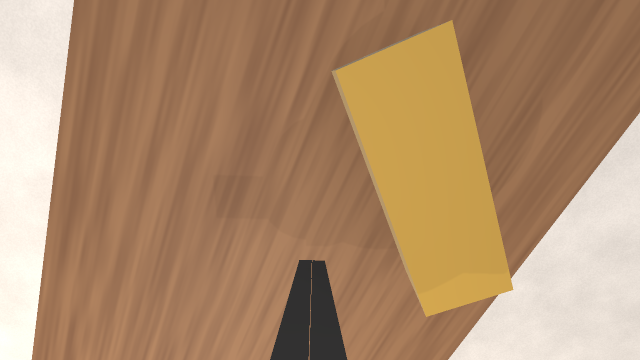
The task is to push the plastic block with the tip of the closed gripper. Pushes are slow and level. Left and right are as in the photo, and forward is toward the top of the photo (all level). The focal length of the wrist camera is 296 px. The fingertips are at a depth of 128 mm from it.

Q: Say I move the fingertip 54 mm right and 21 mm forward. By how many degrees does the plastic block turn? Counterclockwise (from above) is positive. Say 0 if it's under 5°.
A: 27

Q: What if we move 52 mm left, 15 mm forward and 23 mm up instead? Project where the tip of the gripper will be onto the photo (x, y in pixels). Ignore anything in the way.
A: (158, 271)

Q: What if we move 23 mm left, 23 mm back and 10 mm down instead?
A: (264, 291)

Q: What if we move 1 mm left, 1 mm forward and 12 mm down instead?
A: (310, 247)

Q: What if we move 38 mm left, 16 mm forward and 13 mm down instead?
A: (228, 219)
